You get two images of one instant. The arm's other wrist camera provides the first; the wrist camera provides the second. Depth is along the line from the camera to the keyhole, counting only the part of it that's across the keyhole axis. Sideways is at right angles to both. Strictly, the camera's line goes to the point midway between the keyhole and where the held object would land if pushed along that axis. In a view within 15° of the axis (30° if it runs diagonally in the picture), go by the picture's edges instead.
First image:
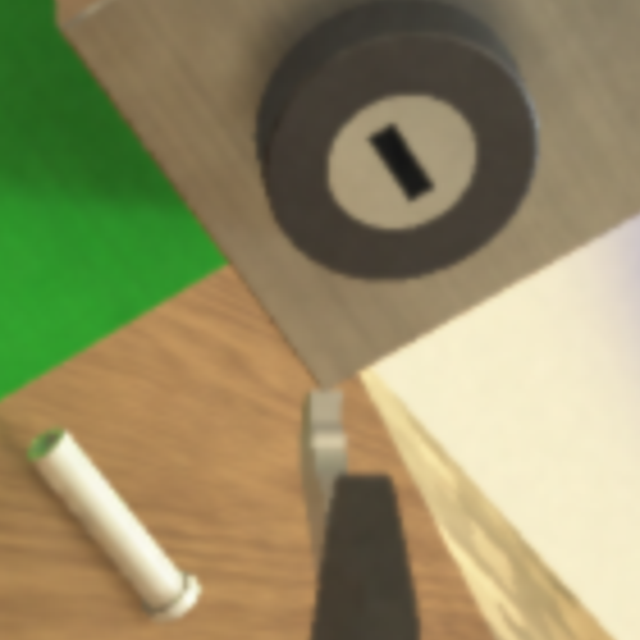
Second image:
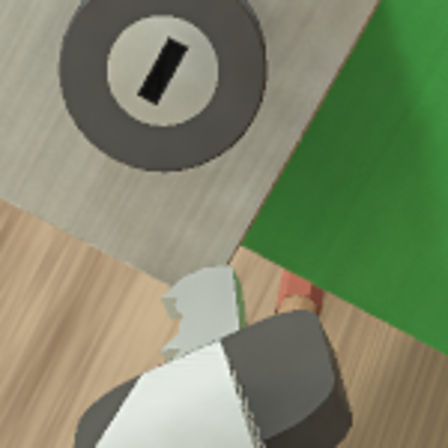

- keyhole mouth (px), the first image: (401, 162)
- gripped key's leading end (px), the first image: (317, 408)
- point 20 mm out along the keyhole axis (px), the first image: (435, 263)
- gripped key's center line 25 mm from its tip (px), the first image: (348, 599)
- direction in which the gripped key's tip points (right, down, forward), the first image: [0.05, -0.64, 0.77]
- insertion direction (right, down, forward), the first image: [0.02, -0.62, 0.79]
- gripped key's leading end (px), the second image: (199, 283)
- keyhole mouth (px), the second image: (162, 71)
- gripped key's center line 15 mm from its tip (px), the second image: (202, 339)
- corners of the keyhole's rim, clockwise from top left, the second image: (168, 36), (189, 47), (156, 105), (136, 95)
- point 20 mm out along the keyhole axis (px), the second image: (155, 105)
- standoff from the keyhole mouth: 4.51 cm
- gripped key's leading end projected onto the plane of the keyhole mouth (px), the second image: (205, 167)
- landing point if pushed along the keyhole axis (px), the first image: (260, 158)
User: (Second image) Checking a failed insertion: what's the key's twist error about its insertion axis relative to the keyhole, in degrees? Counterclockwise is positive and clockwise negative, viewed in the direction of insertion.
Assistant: -36°
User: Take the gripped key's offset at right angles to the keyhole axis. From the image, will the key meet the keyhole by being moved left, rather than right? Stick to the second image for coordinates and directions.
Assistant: Yes
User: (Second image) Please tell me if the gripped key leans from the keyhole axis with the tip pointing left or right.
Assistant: left
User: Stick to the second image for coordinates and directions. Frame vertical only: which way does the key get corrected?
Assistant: Toward the top
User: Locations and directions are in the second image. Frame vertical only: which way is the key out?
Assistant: Toward the bottom
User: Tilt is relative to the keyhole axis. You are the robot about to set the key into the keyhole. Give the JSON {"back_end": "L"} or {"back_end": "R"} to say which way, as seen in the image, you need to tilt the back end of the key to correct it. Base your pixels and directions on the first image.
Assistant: {"back_end": "R"}
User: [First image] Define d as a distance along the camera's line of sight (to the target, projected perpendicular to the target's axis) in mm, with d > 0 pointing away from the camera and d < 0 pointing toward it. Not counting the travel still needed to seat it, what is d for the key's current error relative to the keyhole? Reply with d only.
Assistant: -5.2
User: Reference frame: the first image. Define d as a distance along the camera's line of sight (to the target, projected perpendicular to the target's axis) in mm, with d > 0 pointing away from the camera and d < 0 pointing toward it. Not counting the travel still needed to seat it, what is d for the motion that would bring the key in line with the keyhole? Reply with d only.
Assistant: 5.2
